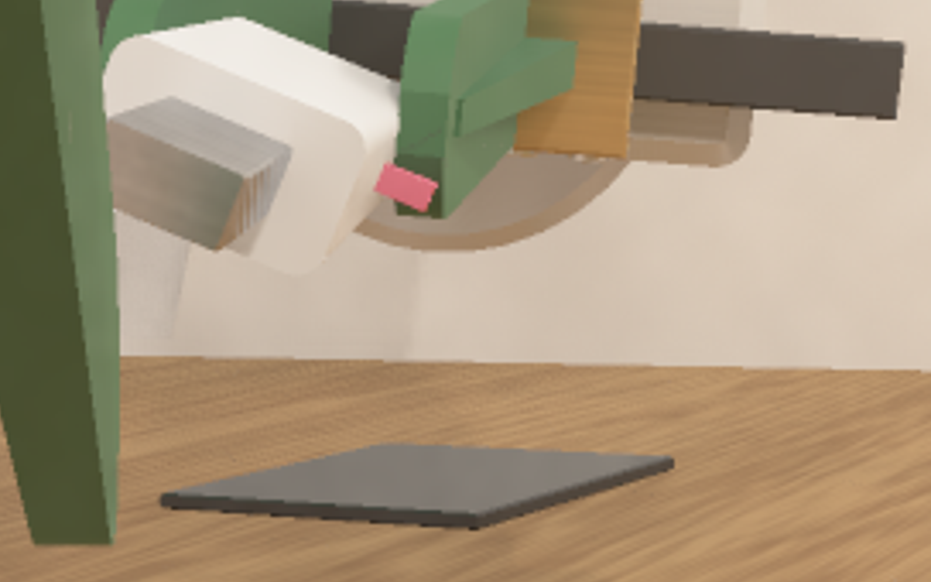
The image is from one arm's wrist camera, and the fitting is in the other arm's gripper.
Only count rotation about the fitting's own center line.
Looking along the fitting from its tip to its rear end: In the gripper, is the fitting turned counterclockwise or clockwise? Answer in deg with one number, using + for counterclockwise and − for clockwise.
-17.8
